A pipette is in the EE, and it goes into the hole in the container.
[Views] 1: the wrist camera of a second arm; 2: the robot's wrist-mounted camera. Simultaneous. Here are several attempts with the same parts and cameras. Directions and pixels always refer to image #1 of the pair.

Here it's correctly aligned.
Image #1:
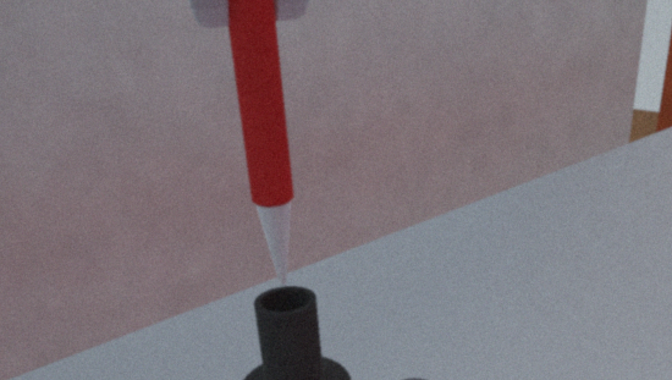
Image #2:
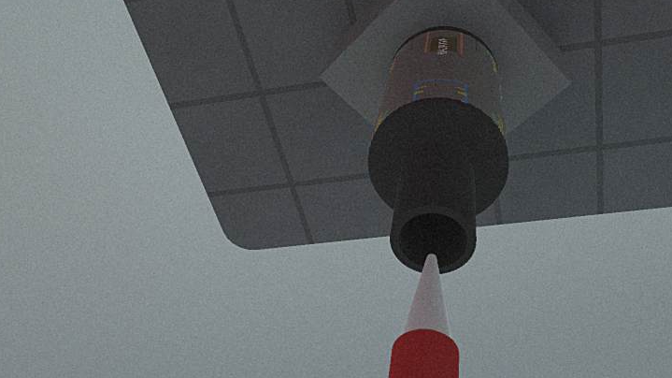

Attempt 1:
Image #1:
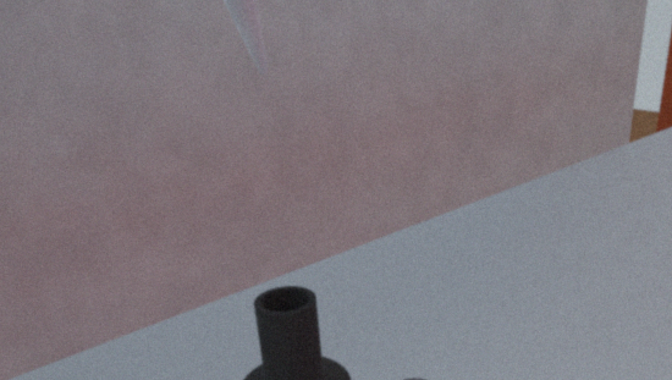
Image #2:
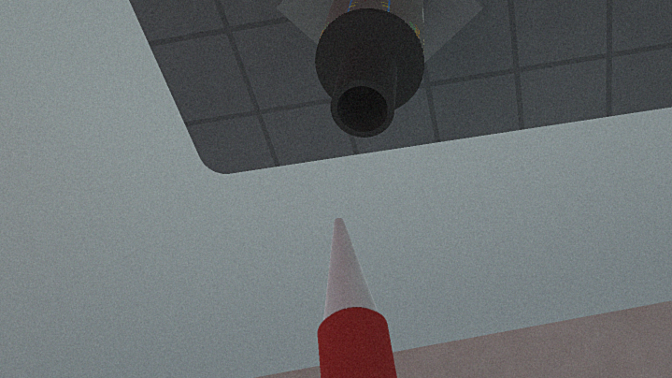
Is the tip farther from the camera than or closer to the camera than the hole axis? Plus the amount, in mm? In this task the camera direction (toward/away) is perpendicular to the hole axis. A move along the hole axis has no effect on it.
9.9 mm closer
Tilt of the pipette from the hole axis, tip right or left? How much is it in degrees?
12° right

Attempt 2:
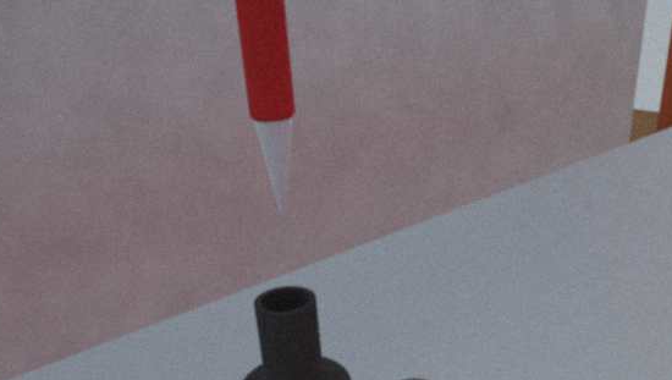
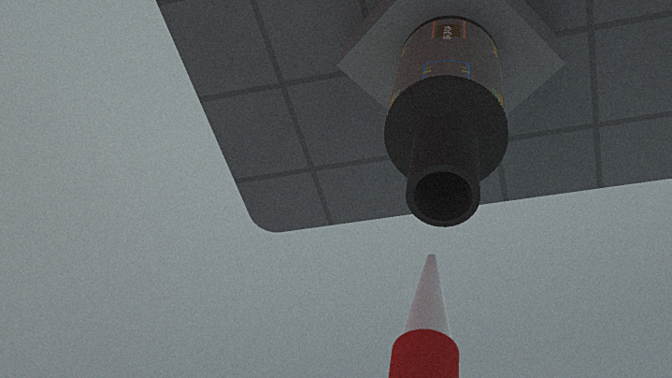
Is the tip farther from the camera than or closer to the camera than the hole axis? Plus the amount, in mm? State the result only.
3.4 mm closer
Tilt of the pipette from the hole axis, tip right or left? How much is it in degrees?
0°
